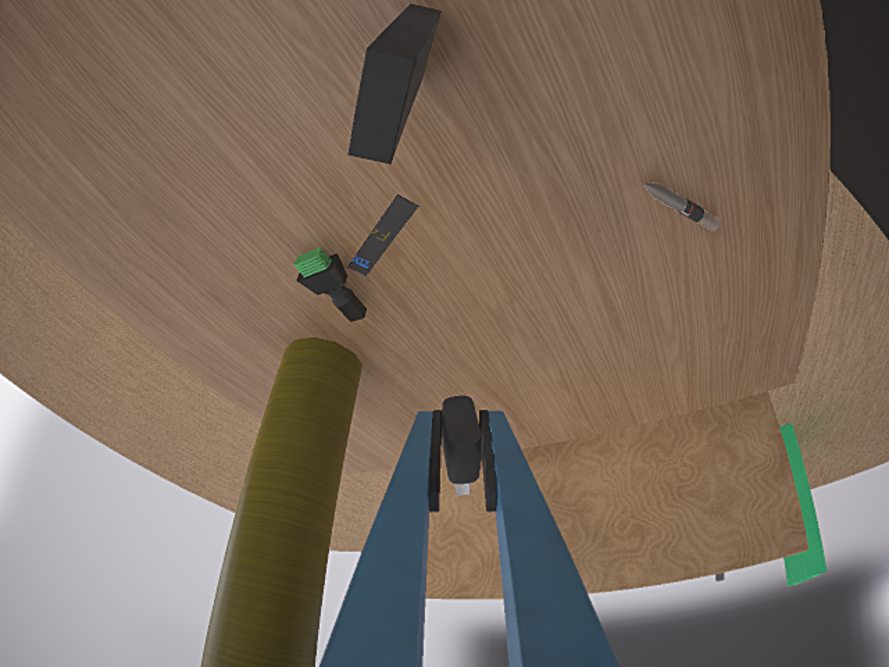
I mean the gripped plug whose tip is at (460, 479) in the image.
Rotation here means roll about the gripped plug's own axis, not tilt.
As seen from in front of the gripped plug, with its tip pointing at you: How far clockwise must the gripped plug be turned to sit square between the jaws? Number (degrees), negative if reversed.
-8.7

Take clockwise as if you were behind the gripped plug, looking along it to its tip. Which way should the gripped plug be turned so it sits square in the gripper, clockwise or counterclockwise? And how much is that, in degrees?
8.7 deg clockwise

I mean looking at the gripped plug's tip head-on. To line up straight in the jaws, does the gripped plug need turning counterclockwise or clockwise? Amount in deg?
8.7 deg counterclockwise

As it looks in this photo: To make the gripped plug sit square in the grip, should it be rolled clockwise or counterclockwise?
clockwise
